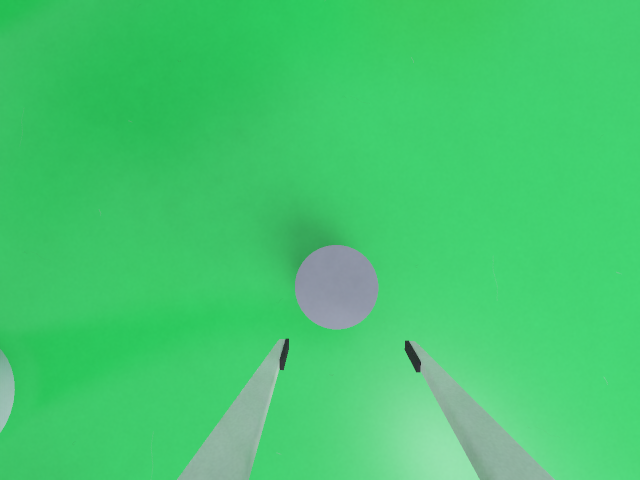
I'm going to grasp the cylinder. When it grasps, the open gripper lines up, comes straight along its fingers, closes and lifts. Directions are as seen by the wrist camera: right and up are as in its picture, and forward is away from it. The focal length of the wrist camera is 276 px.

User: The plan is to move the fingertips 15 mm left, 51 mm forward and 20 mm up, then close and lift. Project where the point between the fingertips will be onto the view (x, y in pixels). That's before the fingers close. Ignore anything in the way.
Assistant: (316, 284)

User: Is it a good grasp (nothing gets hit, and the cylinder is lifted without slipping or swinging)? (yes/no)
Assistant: no
